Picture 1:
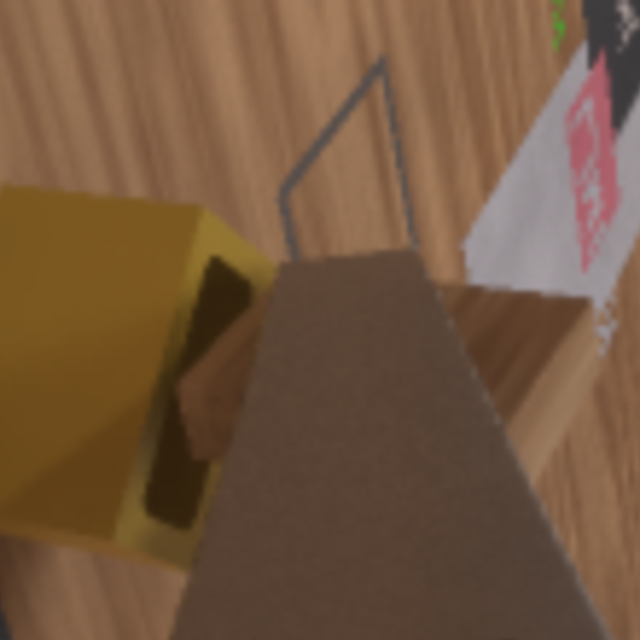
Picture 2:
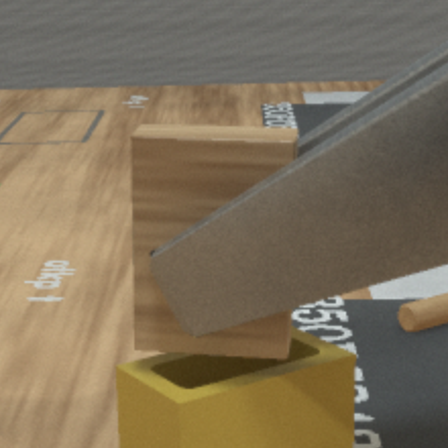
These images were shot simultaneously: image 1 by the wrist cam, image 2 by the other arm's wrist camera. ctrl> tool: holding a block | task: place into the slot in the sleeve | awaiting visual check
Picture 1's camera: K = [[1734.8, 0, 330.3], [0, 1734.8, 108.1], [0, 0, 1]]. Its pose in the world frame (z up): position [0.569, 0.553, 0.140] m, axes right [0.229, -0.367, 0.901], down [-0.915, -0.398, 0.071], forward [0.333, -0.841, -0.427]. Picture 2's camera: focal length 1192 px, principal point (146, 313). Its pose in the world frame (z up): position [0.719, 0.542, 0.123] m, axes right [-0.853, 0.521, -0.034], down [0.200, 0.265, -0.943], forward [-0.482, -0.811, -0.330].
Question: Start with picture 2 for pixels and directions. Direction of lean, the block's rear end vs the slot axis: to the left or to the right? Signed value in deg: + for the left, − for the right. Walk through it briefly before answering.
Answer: Leading end at (213, 344)
30 mm back along its center line: (214, 181)
If it were straight, that would be at (210, 180)
The difference has a component of 4.5 px to the right
At about 5.88 px/mm, that's 4.5 / 5.88 = 0.8 mm
Its rear end leans asin(0.8 / 30) = 2° that way, so its leading end points to the left
Answer: -2
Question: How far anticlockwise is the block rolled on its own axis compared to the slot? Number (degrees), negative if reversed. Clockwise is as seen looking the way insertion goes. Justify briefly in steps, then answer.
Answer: Across its leading end, its midline runs from (138, 339) to (289, 348)
Matched to the slot, that would run from (148, 360) to (274, 328)
So it's rolled about 42° clockwise
Answer: -42
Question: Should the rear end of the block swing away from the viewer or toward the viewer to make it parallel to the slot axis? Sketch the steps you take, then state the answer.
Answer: If it were straight, the block would be seen about 69° from end-on
It's seen about 67° from end-on
Its rear end leans 69 - 67 = 2° toward the viewer, so its leading end points away from the viewer
Answer: away
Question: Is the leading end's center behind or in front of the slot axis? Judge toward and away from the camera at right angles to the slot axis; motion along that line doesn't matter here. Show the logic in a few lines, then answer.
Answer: Picture 2: leading end at (213, 344), slot at (236, 359)
Picture 1: leading end at (242, 357), slot at (200, 392)
Let g be the gap along the axis, d the offset away from picture 2's camera, and s the offset to the right in picture 2
s ≈ -4.1 mm
In picture 2 it looks 2.8 mm out along the axis: 0.93 g + 0.37 d = 2.8
In picture 1 it looks -4.8 mm across the axis (down is positive): 0.71 d + 0.7 s = -4.8
Solving: g = 4.1 mm, d = -2.7 mm
Answer: in front
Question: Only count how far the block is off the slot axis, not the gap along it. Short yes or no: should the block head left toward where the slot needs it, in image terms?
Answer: No
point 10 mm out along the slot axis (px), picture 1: (277, 405)
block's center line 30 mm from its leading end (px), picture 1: (482, 390)
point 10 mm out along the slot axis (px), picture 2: (235, 308)
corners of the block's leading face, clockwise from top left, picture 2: (143, 329), (291, 338), (287, 360), (133, 350)
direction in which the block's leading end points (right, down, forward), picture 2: [0.01, 0.93, 0.36]
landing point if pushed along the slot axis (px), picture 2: (213, 365)
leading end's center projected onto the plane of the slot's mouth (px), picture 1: (211, 352)
